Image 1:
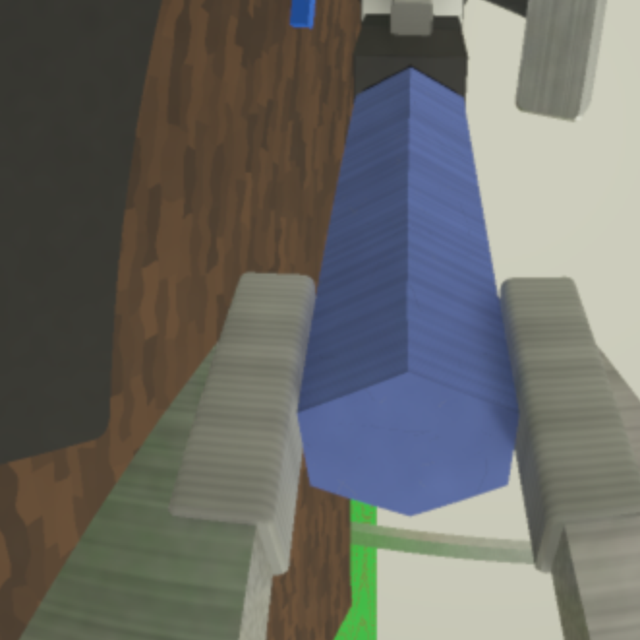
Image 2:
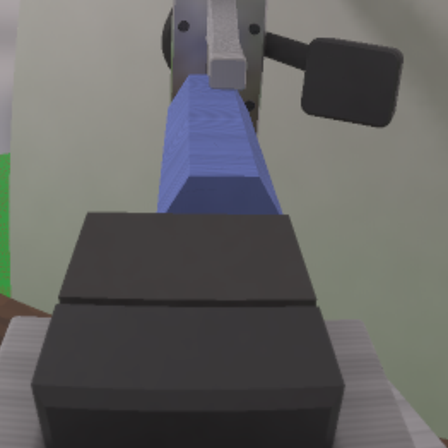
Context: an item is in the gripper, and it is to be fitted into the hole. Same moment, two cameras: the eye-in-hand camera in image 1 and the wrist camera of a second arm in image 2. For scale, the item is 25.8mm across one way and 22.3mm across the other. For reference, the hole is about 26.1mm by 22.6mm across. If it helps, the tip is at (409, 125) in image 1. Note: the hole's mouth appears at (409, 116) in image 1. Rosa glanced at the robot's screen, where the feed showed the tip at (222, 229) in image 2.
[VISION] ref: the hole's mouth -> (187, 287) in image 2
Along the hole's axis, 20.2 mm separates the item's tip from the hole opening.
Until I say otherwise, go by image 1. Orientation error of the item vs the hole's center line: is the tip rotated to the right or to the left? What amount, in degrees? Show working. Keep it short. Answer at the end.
Tip at (409, 125)
50 mm back along its center line: (407, 270)
If it were straight, that would be at (407, 267)
The difference has a component of 0.1 px to the right
At about 6.95 px/mm, that's 0.1 / 6.95 = 0.0 mm
Its back end leans asin(0.0 / 50) = 0° that way
So: 0°
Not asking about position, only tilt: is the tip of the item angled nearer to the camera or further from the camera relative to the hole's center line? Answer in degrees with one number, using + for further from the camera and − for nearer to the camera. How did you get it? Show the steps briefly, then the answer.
Tip at (409, 125)
50 mm back along its center line: (407, 270)
If it were straight, that would be at (407, 267)
The difference has a component of 3.0 px further from the camera
At about 5.58 px/mm, that's 3.0 / 5.58 = 0.5 mm
Its back end leans asin(0.5 / 50) = 1° that way, so its tip points nearer to the camera
So: -1
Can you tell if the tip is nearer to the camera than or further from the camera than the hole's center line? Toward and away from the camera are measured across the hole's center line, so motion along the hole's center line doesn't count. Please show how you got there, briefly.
Image 1: tip at (409, 125), hole at (409, 116)
Image 2: tip at (222, 229), hole at (187, 287)
Let g be the gap along the axis, d the offset away from image 1's camera, and s the offset to the right in image 1
s ≈ 0.0 mm
In image 1 it looks 1.9 mm out along the axis: 0.39 g + 0.92 d = 1.9
In image 2 it looks 11.1 mm out along the axis: 0.55 g + 0.83 s = 11.1
Solving: g = 20.2 mm, d = -6.5 mm
So: Nearer
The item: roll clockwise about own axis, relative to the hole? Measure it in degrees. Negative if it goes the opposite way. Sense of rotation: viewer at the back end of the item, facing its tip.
0
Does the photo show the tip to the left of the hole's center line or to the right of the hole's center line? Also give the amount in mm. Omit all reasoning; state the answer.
0.0 mm
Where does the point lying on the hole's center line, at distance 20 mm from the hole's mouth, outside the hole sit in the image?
(408, 153)
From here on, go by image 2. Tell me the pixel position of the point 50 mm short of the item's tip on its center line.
(211, 142)
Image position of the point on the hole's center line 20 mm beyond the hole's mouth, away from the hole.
(187, 230)
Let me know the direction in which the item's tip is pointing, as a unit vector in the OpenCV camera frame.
[0.12, 0.39, -0.91]
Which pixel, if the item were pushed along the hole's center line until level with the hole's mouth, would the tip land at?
(228, 287)
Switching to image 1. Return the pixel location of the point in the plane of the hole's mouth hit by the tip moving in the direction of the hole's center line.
(410, 90)
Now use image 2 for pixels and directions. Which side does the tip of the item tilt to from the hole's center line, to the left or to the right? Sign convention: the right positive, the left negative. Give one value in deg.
1
